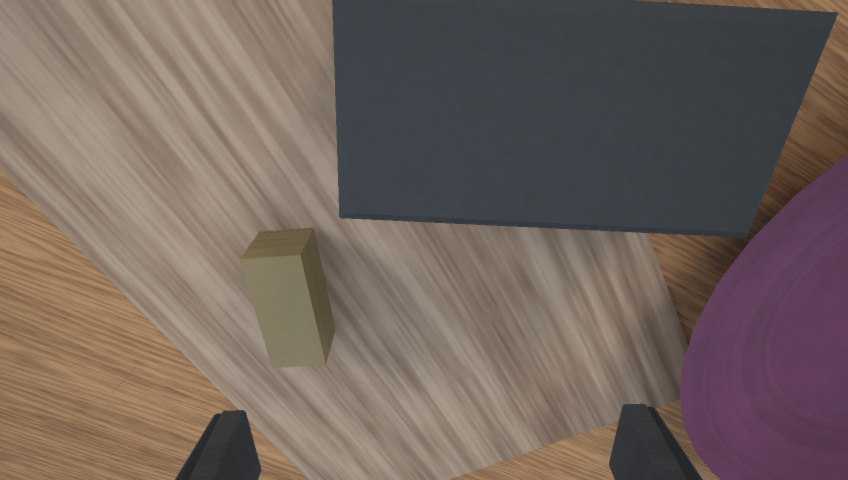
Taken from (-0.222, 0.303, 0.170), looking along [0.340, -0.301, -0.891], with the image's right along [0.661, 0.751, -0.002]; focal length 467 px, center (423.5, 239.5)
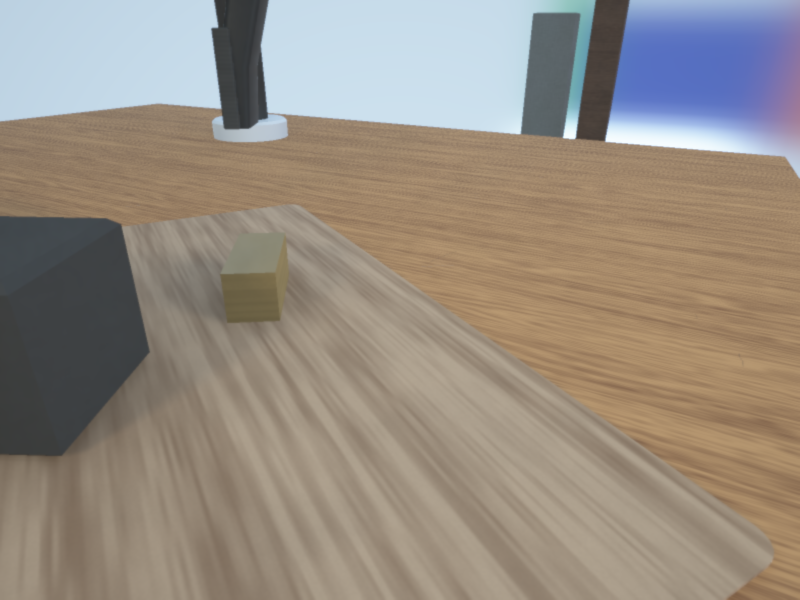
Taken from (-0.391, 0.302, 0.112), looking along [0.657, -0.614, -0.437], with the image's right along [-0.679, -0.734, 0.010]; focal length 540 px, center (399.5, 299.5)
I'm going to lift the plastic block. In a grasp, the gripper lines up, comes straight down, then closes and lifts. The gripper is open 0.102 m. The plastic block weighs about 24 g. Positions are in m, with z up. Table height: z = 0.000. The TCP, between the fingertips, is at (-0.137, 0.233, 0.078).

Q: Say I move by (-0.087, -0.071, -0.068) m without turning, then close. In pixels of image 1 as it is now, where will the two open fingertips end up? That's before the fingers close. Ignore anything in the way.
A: (23, 264) and (279, 259)

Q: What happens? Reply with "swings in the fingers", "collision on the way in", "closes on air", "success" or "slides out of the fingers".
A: collision on the way in
